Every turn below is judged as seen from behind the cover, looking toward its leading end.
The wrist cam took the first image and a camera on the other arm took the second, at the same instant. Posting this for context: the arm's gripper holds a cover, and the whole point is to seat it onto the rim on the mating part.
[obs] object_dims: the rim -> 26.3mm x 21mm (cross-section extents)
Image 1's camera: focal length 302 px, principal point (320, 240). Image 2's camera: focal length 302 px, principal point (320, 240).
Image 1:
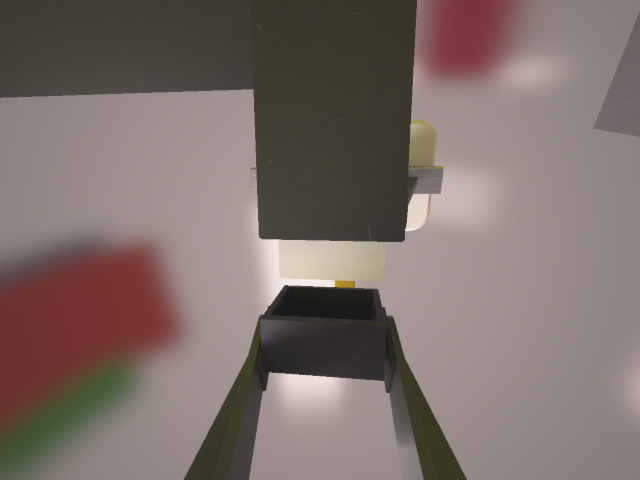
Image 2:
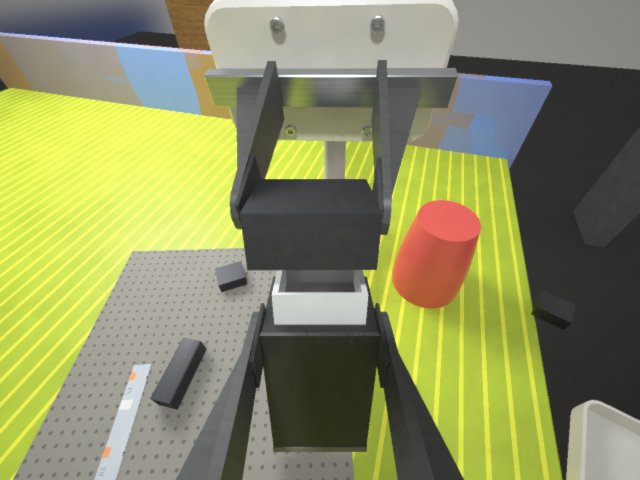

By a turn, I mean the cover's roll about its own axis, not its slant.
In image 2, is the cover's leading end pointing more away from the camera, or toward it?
away
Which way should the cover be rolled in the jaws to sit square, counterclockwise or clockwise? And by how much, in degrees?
clockwise, 6°
